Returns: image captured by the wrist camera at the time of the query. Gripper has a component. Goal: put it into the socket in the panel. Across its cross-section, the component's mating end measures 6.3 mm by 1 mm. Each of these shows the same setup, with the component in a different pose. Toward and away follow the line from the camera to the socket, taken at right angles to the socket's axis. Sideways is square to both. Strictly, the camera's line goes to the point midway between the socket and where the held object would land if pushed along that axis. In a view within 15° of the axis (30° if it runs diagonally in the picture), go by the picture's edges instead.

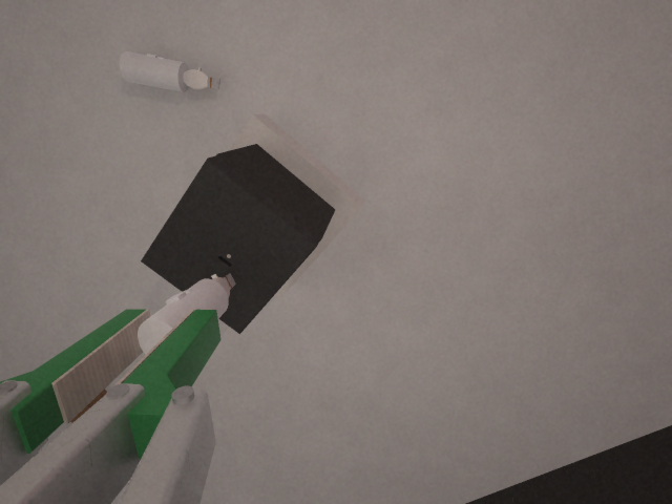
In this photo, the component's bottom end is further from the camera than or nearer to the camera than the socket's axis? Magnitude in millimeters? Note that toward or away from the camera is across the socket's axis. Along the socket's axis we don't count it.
further, 4.5 mm
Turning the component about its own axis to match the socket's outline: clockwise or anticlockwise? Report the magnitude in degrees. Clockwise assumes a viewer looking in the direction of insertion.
anticlockwise, 27°
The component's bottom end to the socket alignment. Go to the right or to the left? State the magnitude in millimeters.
left, 8.4 mm
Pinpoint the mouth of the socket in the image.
(225, 261)
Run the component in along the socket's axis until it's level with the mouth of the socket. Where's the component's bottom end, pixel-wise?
(232, 278)

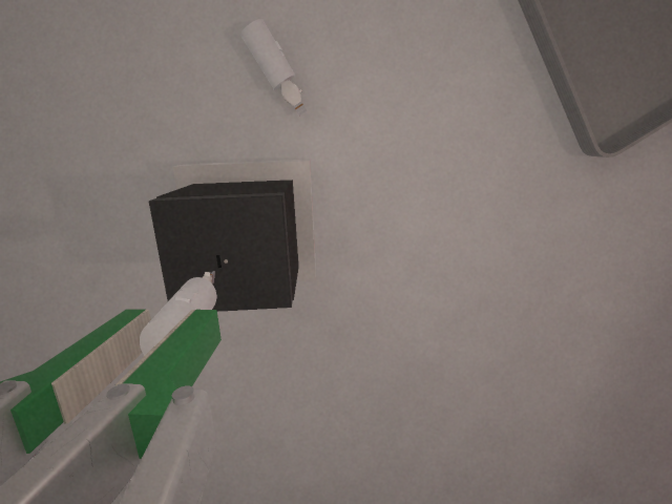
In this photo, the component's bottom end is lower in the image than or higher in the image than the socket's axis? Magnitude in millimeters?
lower, 3.5 mm
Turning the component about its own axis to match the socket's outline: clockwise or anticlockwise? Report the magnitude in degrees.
anticlockwise, 15°
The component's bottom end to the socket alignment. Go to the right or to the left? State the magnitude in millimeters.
left, 0.5 mm
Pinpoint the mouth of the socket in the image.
(218, 261)
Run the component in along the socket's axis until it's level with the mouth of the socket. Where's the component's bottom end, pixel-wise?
(220, 267)

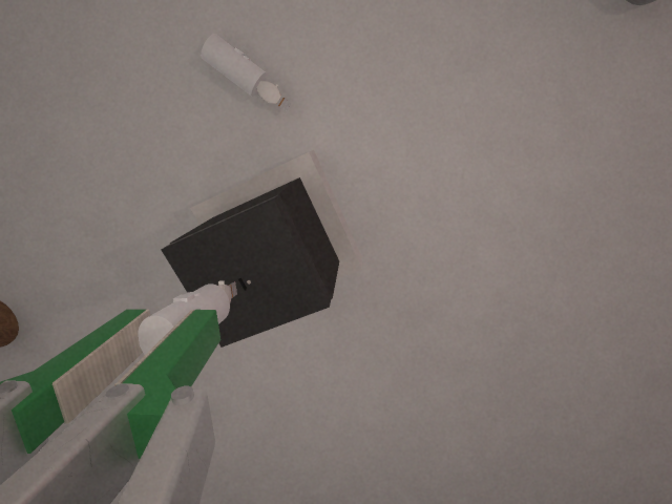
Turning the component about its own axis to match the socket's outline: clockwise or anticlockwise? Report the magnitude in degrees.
anticlockwise, 18°
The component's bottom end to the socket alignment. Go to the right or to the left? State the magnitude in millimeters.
right, 1.7 mm
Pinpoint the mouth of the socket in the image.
(242, 284)
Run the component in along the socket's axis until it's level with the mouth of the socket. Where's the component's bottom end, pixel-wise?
(240, 282)

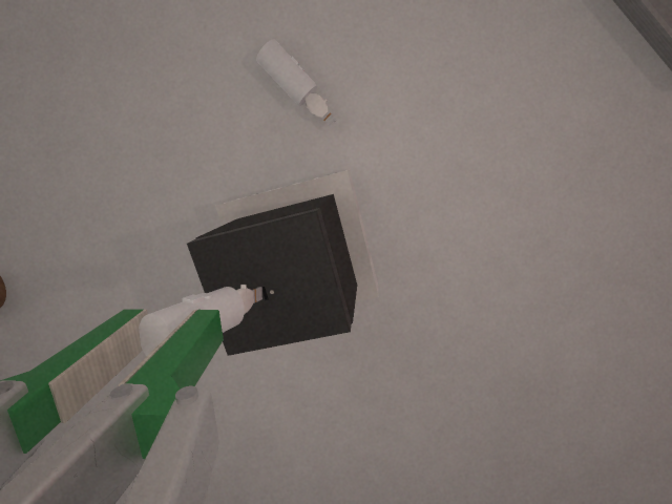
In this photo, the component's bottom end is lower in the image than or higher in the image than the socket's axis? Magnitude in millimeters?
higher, 0.9 mm
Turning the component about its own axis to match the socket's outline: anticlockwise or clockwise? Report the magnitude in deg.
anticlockwise, 13°
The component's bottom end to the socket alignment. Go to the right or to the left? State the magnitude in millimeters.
right, 1.4 mm
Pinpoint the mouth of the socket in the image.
(264, 293)
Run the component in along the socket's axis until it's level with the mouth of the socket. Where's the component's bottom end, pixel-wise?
(262, 291)

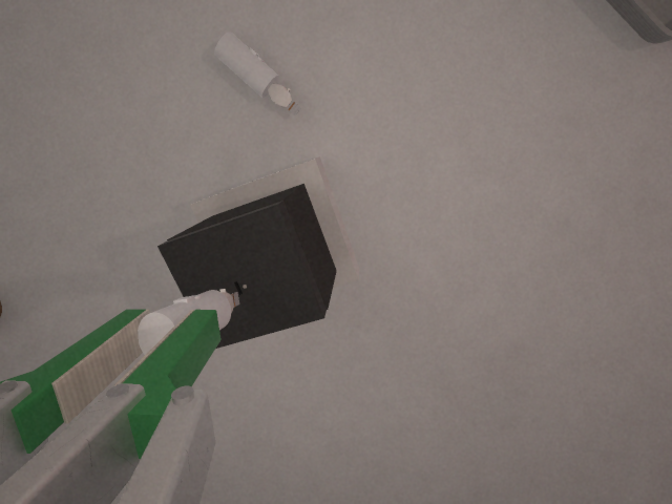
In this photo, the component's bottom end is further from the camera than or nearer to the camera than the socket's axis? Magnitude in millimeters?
further, 2.0 mm
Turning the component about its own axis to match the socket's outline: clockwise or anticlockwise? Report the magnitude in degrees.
anticlockwise, 9°
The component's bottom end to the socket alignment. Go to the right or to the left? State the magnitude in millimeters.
left, 2.9 mm
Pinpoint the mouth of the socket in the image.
(238, 288)
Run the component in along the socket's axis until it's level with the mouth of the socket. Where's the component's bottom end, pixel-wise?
(240, 294)

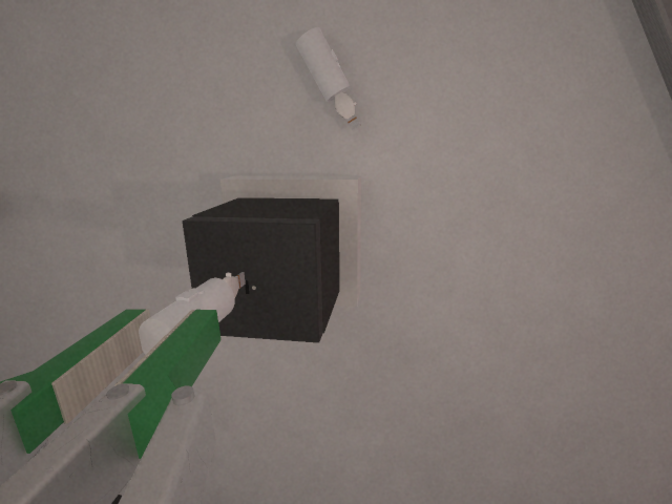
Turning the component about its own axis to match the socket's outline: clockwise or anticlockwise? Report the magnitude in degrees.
clockwise, 1°
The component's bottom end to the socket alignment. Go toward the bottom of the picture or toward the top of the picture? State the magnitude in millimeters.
down, 4.4 mm
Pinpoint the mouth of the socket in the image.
(246, 287)
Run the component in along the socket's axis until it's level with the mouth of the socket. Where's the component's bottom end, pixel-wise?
(245, 276)

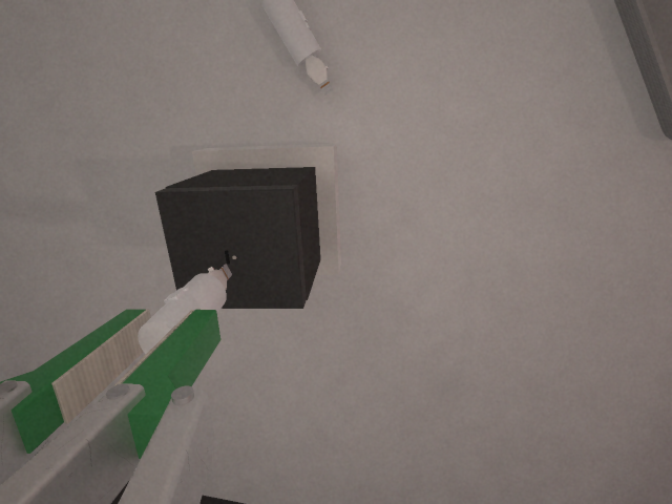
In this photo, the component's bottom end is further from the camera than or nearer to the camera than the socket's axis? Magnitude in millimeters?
further, 2.5 mm
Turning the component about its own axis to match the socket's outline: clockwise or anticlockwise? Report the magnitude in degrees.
clockwise, 20°
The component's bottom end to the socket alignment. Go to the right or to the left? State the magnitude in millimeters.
left, 4.4 mm
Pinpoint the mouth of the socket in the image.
(227, 257)
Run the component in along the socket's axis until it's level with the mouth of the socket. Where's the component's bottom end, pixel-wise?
(231, 266)

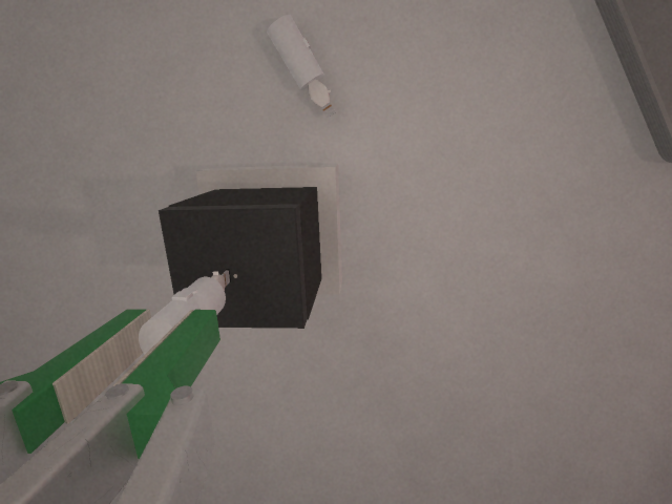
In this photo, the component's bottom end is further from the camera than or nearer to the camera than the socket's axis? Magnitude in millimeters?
0.0 mm
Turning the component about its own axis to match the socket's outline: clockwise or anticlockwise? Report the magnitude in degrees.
0°
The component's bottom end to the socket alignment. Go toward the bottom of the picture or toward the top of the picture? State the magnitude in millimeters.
0.0 mm
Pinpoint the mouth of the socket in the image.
(228, 275)
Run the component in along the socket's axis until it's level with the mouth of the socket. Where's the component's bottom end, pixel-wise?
(228, 275)
